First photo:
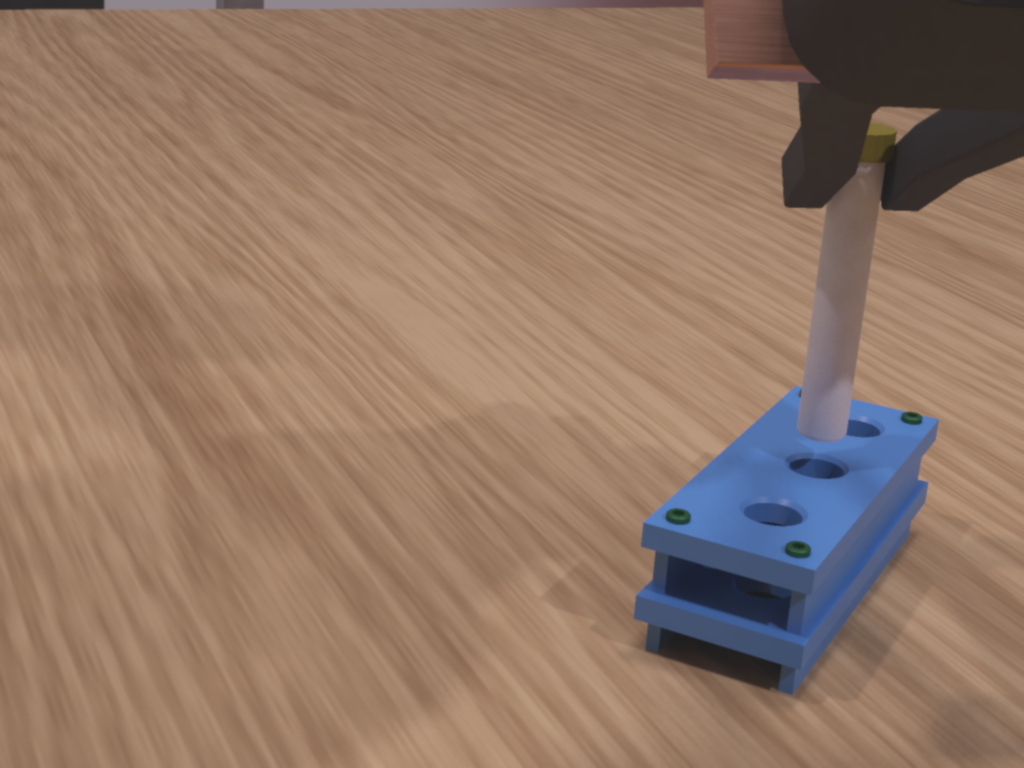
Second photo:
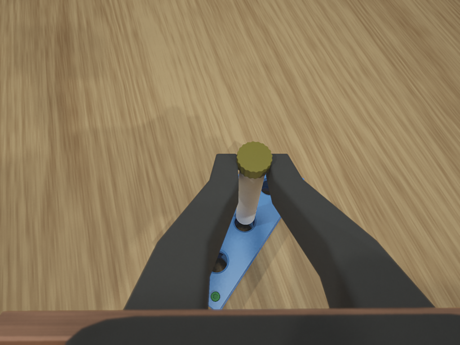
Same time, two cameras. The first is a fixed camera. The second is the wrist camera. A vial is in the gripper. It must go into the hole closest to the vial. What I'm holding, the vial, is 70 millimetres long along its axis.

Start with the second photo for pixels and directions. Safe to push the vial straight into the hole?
Yes. It's lined up and straight, so push it straight in.
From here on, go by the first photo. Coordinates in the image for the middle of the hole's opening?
(816, 465)
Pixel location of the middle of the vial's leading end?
(821, 433)
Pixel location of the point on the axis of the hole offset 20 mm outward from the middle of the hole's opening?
(828, 383)
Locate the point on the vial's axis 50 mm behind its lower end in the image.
(850, 219)
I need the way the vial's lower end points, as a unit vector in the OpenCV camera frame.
[-0.06, 0.93, 0.36]
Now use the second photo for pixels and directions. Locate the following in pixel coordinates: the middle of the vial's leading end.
(245, 216)
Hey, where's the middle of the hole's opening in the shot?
(244, 221)
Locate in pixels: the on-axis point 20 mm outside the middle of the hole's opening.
(246, 209)
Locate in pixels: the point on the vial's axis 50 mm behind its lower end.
(251, 178)
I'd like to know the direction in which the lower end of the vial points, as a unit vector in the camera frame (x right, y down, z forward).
[-0.01, 0.46, 0.89]
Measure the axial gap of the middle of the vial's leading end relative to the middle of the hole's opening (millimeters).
7.8 mm
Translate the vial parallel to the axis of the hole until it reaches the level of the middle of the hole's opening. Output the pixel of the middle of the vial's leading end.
(244, 220)
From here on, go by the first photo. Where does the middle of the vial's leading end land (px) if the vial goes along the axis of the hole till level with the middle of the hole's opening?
(816, 464)
